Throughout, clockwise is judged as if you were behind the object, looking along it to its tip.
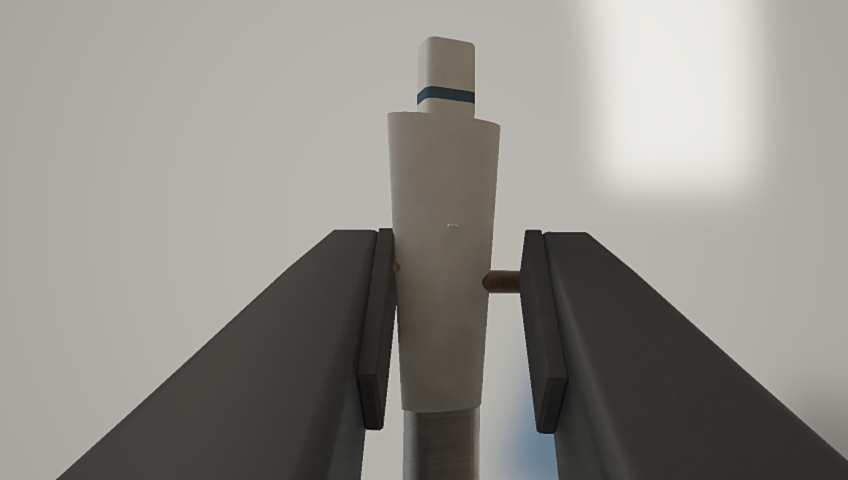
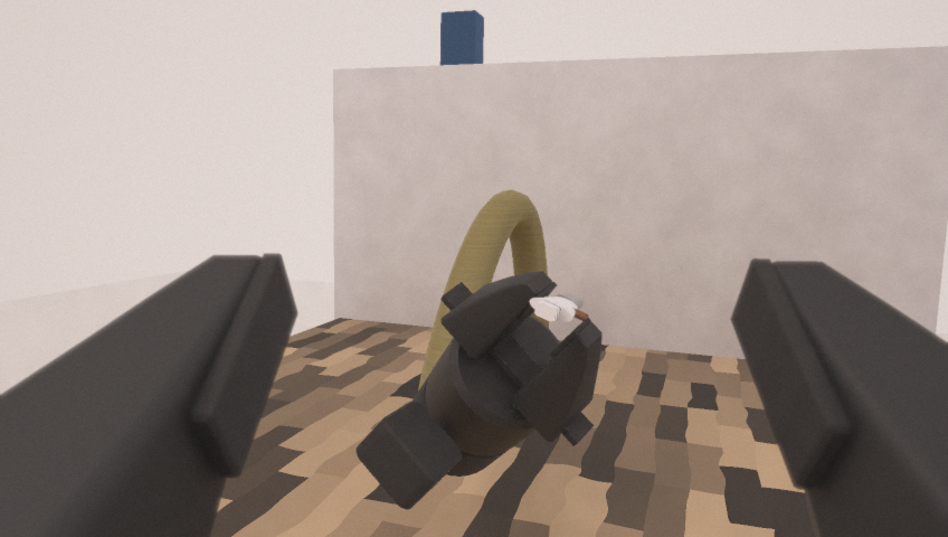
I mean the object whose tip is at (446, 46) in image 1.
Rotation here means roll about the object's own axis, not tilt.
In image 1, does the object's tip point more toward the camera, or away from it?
away

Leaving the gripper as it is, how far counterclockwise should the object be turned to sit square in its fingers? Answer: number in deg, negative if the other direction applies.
23
